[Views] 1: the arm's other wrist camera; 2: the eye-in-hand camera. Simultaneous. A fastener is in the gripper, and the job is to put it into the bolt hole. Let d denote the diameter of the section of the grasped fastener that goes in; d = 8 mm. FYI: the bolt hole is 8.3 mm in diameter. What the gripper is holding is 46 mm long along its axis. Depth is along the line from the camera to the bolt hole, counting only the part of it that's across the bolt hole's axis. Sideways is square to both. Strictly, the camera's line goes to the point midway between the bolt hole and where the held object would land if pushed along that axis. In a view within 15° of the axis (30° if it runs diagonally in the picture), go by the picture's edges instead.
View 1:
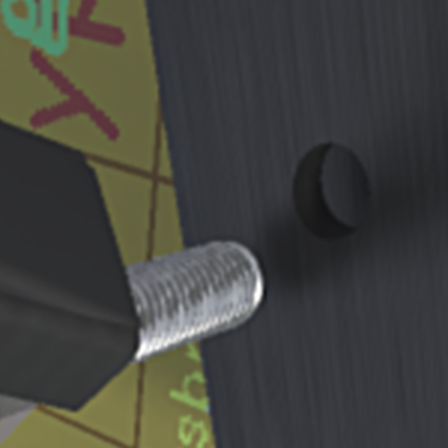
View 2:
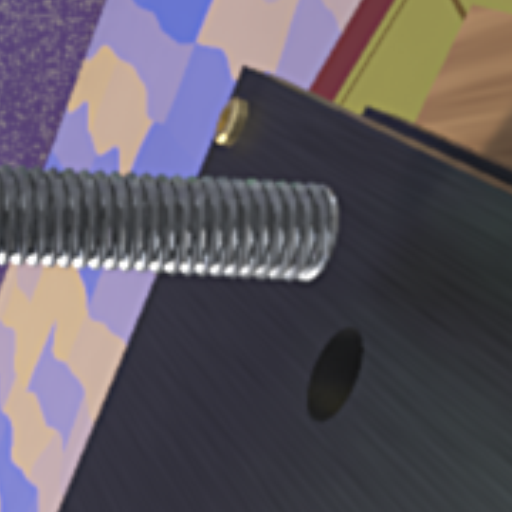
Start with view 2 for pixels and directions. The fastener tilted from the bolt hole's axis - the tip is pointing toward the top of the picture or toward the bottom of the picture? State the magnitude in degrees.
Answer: 12° up
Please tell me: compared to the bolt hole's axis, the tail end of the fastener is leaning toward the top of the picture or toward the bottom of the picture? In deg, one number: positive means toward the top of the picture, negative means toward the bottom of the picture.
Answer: -12
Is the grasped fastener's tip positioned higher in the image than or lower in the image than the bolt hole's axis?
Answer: Higher
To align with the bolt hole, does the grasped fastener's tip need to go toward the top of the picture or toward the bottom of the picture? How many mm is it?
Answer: 10.5 mm down
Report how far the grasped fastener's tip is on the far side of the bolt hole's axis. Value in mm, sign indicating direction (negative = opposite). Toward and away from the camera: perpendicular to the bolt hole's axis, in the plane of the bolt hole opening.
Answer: 4.4
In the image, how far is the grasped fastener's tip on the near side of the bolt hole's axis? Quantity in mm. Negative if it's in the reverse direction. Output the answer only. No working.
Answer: -4.4
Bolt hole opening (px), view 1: [330, 192]
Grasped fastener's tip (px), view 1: [226, 284]
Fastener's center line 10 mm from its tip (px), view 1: [171, 301]
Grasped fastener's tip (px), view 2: [315, 232]
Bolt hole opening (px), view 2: [334, 374]
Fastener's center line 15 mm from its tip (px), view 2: [149, 223]
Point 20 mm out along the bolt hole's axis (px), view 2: [118, 312]
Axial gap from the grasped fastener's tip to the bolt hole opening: 4.3 mm
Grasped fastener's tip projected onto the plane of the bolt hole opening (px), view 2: [360, 246]
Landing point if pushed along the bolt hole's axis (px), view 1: [255, 271]
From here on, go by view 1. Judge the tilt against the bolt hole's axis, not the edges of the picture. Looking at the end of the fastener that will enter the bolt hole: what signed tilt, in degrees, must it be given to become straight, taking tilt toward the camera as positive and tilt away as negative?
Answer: 12°
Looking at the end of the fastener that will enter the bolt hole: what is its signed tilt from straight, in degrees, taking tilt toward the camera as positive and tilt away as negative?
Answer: -12°
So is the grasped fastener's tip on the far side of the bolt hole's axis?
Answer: Yes
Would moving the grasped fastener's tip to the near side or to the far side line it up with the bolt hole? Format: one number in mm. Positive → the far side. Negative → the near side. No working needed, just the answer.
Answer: -10.8
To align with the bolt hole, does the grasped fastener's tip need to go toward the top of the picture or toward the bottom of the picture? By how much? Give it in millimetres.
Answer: 3.8 mm up
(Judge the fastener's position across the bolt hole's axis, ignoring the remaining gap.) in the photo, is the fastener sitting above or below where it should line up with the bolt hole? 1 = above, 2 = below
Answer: 2
